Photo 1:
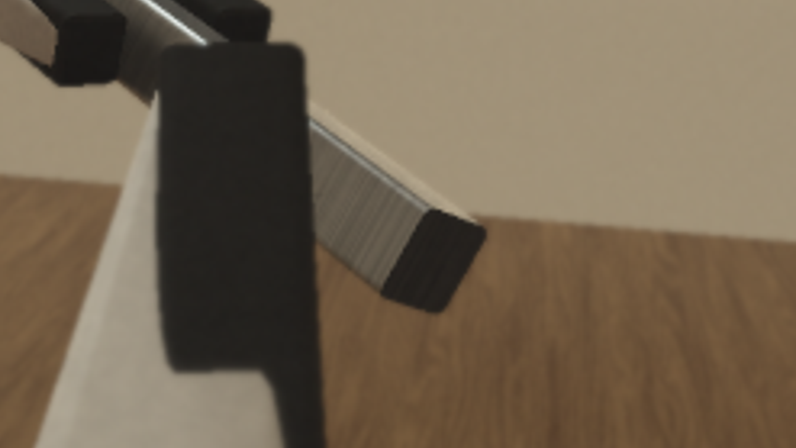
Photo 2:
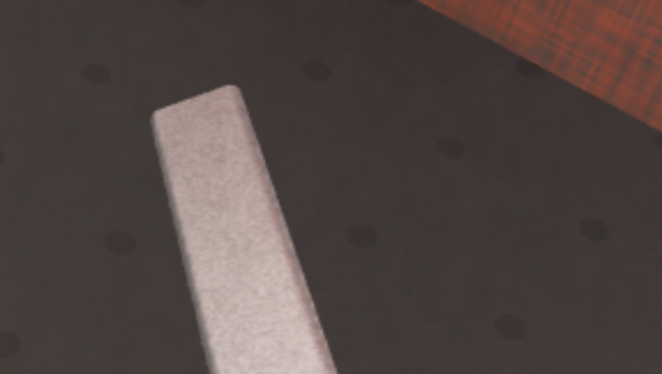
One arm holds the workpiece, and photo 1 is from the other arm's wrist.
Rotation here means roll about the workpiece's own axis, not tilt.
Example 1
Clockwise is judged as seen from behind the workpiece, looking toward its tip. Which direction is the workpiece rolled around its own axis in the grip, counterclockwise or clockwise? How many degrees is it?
counterclockwise, 22.0°
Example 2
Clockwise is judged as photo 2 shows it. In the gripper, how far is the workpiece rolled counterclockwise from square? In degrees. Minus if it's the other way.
22.0
